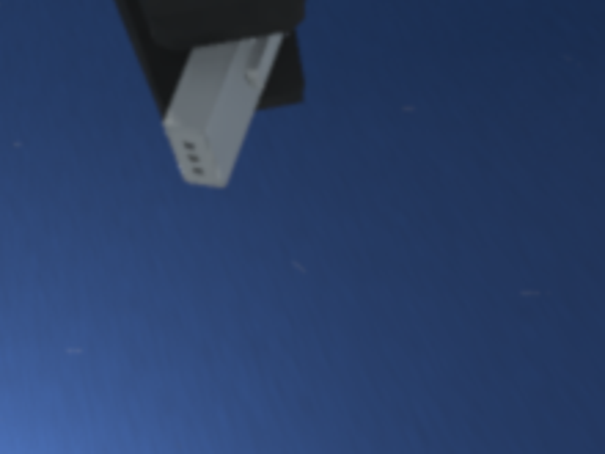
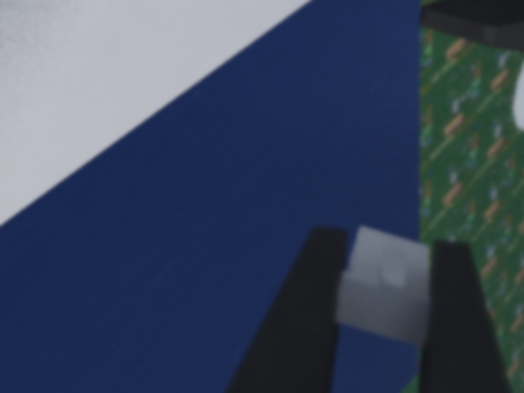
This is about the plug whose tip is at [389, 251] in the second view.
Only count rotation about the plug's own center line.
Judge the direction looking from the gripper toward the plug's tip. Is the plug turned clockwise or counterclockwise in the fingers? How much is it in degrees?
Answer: Clockwise, 11°
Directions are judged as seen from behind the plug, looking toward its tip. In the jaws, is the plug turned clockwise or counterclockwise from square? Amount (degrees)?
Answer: Clockwise, 11°
